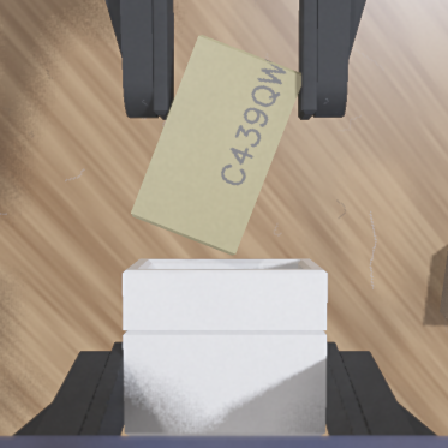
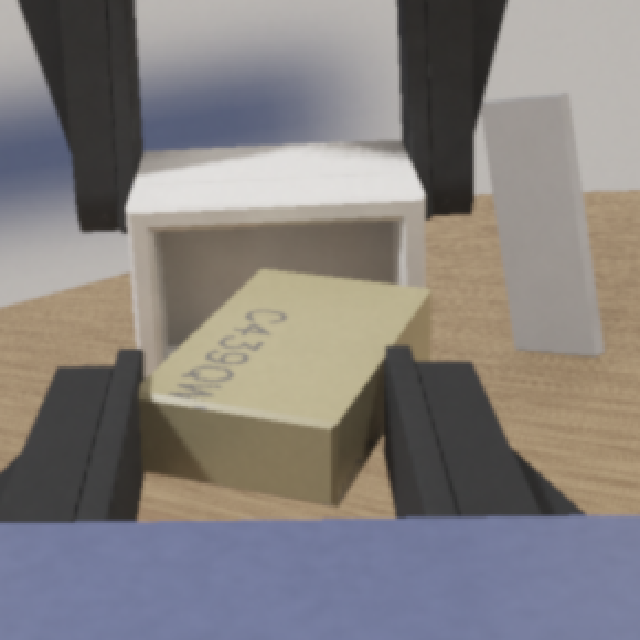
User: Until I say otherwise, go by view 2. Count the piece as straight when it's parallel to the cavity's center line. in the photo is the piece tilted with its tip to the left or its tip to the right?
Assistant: right
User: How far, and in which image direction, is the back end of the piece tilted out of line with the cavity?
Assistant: 21° to the left
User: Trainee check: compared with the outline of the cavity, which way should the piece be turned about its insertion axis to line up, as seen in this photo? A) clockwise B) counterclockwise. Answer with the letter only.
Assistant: B
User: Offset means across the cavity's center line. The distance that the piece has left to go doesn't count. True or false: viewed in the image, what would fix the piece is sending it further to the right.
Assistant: False
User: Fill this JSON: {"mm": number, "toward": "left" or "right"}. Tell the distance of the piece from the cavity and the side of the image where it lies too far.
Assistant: {"mm": 6.2, "toward": "right"}
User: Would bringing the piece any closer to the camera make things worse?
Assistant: No
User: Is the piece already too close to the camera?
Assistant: No
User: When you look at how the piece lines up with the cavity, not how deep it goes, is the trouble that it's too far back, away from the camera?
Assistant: Yes
